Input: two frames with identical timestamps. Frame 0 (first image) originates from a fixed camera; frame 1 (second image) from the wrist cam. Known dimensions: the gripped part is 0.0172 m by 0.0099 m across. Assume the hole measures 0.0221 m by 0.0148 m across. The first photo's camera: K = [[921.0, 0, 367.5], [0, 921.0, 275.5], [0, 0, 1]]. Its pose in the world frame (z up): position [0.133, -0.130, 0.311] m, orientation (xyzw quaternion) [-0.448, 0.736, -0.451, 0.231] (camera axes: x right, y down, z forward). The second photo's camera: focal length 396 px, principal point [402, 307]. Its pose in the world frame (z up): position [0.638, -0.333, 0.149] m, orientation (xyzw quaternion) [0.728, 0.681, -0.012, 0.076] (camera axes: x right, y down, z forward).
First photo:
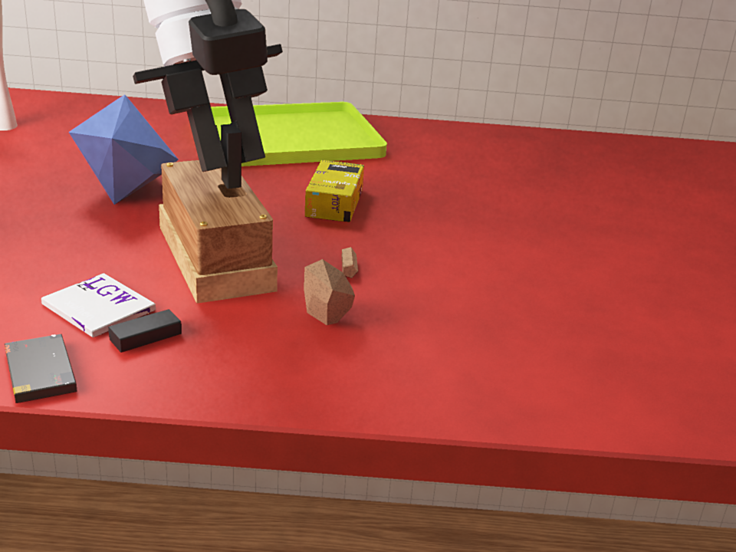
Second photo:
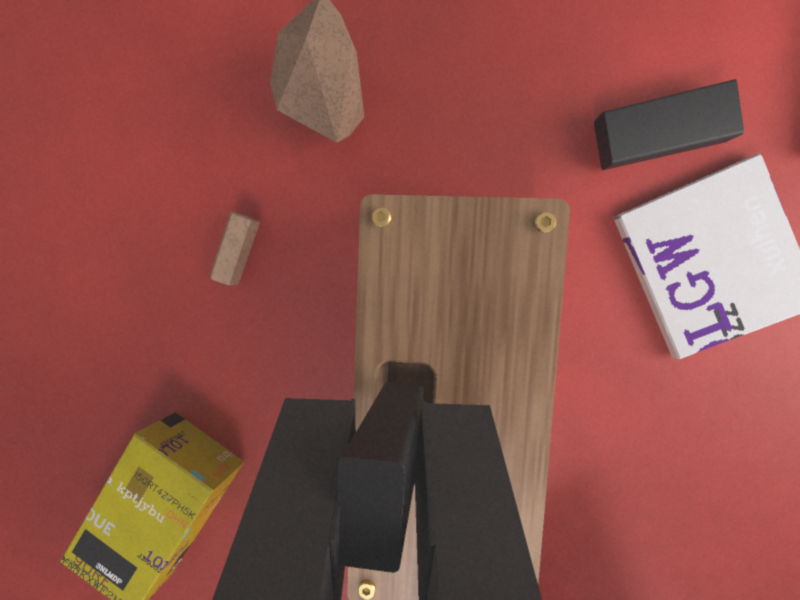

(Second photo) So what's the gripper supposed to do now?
It's lined up and straight, so push it straight in.
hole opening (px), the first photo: [232, 190]
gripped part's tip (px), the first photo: [231, 183]
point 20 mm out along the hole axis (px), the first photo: [231, 162]
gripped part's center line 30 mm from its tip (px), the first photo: [230, 141]
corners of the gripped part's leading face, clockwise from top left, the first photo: [220, 179], [234, 177], [241, 187], [227, 188]
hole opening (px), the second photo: [403, 405]
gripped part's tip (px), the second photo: [401, 417]
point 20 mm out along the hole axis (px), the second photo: [392, 438]
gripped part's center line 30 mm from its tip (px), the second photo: [380, 482]
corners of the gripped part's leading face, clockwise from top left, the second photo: [383, 381], [423, 384], [420, 452], [380, 449]
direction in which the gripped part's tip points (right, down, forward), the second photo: [0.12, -0.09, 0.99]
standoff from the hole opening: 4 mm
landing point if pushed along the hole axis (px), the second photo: [403, 411]
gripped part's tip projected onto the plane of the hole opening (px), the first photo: [231, 189]
